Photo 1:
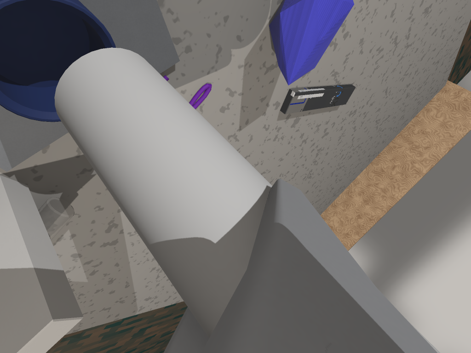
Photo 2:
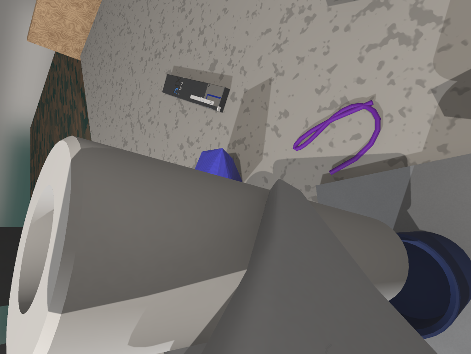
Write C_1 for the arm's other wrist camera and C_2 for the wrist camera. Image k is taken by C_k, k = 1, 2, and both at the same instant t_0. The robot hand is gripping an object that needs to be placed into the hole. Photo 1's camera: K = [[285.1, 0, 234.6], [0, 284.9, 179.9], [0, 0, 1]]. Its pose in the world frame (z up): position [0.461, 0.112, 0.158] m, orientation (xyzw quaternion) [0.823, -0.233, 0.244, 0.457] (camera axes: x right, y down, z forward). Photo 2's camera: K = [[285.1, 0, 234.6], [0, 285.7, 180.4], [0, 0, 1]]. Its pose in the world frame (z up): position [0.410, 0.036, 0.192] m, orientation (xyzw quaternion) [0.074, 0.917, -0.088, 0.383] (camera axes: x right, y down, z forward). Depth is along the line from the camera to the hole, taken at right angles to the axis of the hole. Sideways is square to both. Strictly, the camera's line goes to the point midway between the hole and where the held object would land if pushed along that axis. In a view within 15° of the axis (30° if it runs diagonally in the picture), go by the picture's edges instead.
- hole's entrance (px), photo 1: x=55, y=67
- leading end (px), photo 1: x=111, y=97
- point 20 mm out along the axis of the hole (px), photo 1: x=77, y=97
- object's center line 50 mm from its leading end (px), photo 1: x=192, y=195
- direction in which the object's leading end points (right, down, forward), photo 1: [-0.64, -0.67, 0.38]
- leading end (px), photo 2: x=361, y=258
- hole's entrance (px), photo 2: x=397, y=284
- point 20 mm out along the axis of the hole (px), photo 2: x=380, y=291
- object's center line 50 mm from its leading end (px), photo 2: x=291, y=256
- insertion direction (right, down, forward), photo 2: [0.71, 0.11, 0.69]
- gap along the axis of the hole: 12.8 mm
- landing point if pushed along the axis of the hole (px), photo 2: x=372, y=256
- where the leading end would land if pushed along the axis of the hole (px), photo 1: x=97, y=80
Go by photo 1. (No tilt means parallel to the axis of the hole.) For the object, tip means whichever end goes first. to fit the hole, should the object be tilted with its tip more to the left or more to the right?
right
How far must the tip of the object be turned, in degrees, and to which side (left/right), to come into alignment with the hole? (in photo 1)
2 degrees, right
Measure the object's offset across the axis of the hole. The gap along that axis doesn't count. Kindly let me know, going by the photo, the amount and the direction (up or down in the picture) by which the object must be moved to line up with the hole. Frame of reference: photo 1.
Up, 9.6 mm
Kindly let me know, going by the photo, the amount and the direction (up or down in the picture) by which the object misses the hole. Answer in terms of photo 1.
Down, 9.6 mm
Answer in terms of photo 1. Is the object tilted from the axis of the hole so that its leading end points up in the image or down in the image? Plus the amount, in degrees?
up, 5°
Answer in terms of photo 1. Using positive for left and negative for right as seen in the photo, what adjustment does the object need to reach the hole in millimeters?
+10.5 mm
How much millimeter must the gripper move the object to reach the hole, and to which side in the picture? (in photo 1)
10.5 mm to the left
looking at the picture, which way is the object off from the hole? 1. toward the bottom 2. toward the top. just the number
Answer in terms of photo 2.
2
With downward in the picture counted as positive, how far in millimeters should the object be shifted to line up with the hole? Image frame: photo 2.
+13.5 mm
